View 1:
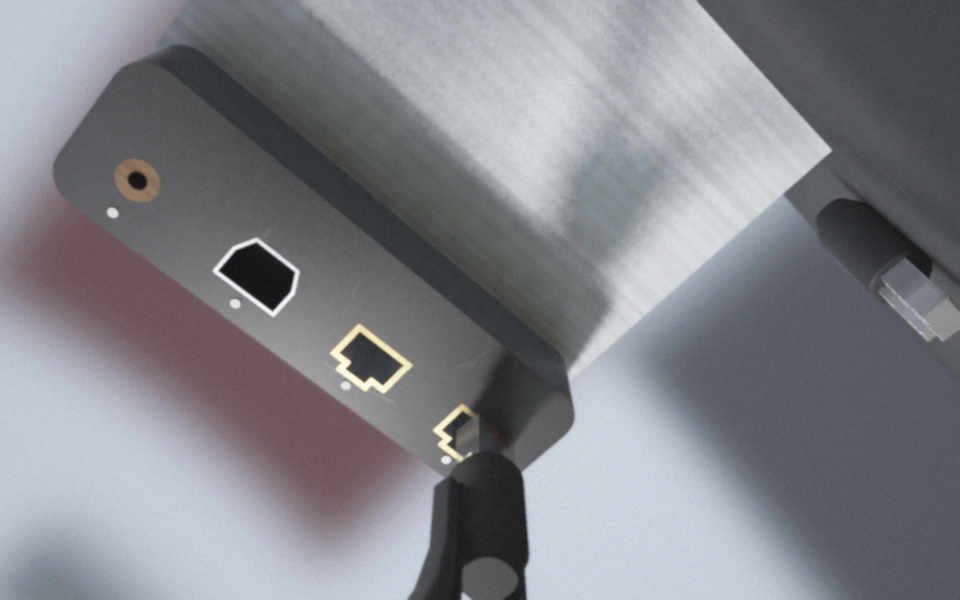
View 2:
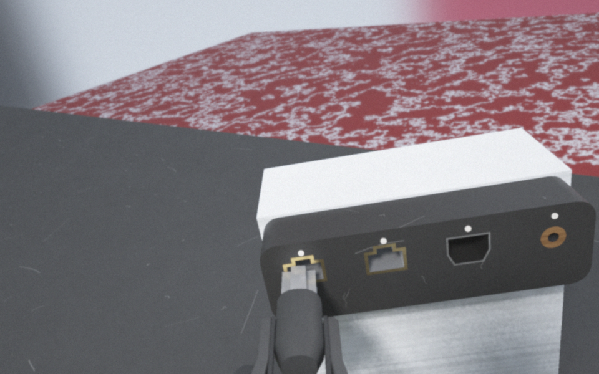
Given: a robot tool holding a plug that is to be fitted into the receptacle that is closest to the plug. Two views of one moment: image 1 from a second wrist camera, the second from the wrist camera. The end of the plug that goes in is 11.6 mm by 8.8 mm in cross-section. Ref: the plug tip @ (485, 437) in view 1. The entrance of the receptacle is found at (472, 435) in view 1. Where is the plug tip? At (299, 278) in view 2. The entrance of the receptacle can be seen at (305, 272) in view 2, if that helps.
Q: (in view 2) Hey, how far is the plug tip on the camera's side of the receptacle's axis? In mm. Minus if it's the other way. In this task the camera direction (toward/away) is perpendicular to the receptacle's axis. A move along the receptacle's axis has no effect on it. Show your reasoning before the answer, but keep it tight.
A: View 2: leading end at (299, 278), receptacle at (305, 272)
View 1: leading end at (485, 437), receptacle at (472, 435)
Let g be the gap along the axis, d the offset away from view 2's camera, and s the offset to the right in view 2
s ≈ -2.1 mm
In view 2 it looks 1.9 mm out along the axis: 0.58 g + 0.81 d + 0.01 s = 1.9
In view 1 it looks 0.3 mm out along the axis: 0.58 g - 0.51 d - 0.64 s = 0.3
Solving: g = 0.2 mm, d = 2.2 mm
=> -2.2
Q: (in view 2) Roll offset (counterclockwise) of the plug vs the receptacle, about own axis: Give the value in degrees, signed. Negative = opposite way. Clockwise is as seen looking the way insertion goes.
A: -5
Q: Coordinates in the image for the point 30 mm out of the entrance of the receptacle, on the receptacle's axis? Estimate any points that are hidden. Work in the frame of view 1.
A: (470, 529)
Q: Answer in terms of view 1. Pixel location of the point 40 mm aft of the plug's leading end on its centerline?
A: (487, 569)
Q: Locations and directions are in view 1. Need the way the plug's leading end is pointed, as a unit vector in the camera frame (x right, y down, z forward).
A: [0.00, -0.43, 0.90]
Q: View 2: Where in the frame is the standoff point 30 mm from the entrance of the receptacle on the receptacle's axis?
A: (306, 331)
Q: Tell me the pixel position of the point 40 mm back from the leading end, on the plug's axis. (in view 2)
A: (299, 361)
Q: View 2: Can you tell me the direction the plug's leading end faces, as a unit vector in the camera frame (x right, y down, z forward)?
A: [0.00, -0.43, 0.90]
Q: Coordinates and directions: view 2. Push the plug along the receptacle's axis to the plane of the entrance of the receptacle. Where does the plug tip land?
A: (299, 278)
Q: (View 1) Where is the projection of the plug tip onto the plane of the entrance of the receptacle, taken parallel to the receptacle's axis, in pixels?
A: (485, 436)
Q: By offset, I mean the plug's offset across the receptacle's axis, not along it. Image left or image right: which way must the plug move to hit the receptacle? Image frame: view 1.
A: Image left
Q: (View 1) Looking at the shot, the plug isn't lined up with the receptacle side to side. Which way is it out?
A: Right
